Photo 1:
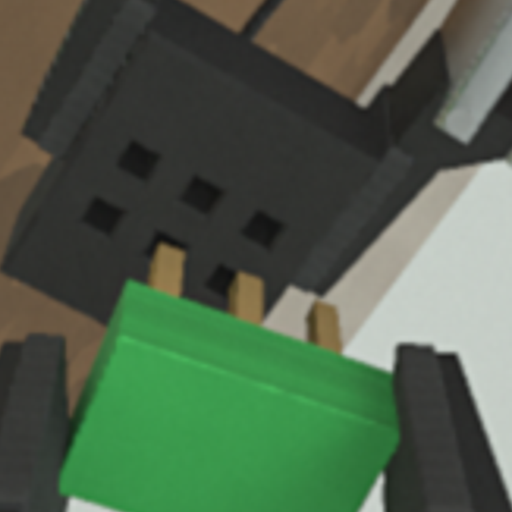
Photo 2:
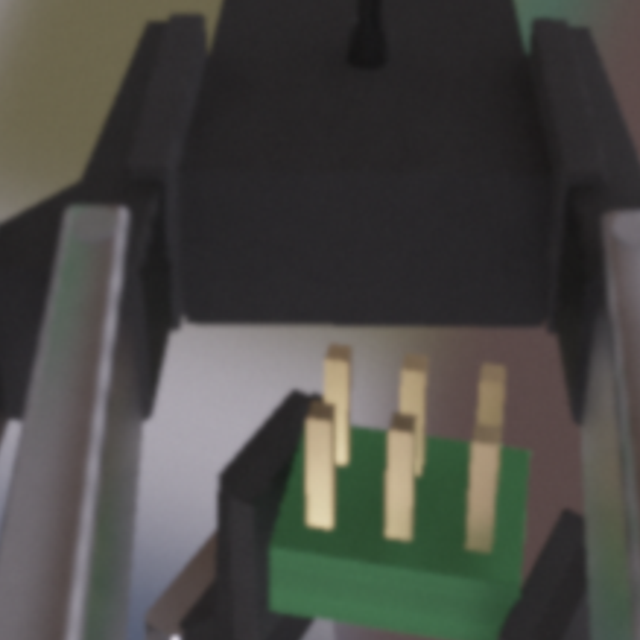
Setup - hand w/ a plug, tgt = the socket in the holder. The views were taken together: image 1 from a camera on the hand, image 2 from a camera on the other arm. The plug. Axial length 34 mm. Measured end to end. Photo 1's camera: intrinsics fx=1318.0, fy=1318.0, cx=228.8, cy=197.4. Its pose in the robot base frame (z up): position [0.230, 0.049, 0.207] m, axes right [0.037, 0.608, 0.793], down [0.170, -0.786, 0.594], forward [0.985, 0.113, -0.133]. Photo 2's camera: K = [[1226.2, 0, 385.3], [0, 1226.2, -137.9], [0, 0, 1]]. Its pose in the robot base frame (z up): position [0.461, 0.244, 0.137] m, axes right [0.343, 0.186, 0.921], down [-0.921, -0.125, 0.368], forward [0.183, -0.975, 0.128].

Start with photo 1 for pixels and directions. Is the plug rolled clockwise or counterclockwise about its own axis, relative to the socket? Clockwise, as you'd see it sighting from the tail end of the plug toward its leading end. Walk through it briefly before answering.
Across its leading end, its midline runs from (141,287) to (316,348)
Matched to the socket, that would run from (148,275) to (308,360)
So it's rolled about 10° counterclockwise
Answer: Counterclockwise

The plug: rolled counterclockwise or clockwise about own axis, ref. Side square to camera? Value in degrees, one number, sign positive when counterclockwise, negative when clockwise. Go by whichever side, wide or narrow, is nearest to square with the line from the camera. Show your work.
Across its leading end, its midline runs from (141,287) to (316,348)
Square to the camera, that would run from (135,315) to (324,321)
So it's rolled about 20° clockwise
Answer: -20

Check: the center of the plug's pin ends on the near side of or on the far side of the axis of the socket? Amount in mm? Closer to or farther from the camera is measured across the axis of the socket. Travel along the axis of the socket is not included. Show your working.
Photo 1: leading end at (229,318), socket at (182,224)
Photo 2: leading end at (409,391), socket at (365,202)
Let g be the gap along the axis, d the offset away from photo 1's camera, and s the offset to the right in photo 1
s ≈ 8.3 mm
In photo 1 it looks 13.0 mm out along the axis: 0.47 g + 0.88 d - 0.04 s = 13.0
In photo 2 it looks 27.1 mm out along the axis: 0.81 g - 0.52 d + 0.28 s = 27.1
Solving: g = 30.0 mm, d = -0.9 mm
Answer: 0.9 mm to the near side

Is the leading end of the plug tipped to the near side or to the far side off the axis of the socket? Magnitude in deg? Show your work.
Leading end at (229,318)
30 mm back along its center line: (226,444)
If it were straight, that would be at (226,444)
The difference has a component of 0.0 px to the near side
At about 6.43 px/mm, that's 0.0 / 6.43 = 0.0 mm
Its tail end leans asin(0.0 / 30) = 0° that way
Answer: 0°

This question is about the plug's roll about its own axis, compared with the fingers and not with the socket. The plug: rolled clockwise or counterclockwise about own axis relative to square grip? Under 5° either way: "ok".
Clockwise
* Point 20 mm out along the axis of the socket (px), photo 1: (176,285)
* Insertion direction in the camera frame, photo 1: [0.01, -0.45, 0.89]
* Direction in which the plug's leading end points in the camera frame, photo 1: [0.01, -0.45, 0.89]
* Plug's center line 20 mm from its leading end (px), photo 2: (406,493)
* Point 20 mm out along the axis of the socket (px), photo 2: (363,314)
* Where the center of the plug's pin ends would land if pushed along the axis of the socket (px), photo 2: (414,223)
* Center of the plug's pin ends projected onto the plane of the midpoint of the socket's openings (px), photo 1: (232,222)

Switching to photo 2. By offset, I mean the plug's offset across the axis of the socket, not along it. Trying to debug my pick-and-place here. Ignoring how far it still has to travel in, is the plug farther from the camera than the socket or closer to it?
Closer

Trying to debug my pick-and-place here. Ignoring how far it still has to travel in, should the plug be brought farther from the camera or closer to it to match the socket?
Farther

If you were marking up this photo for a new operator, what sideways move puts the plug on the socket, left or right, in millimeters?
Left, 7.0 mm

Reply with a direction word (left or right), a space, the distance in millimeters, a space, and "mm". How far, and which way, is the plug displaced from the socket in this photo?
right 7.0 mm
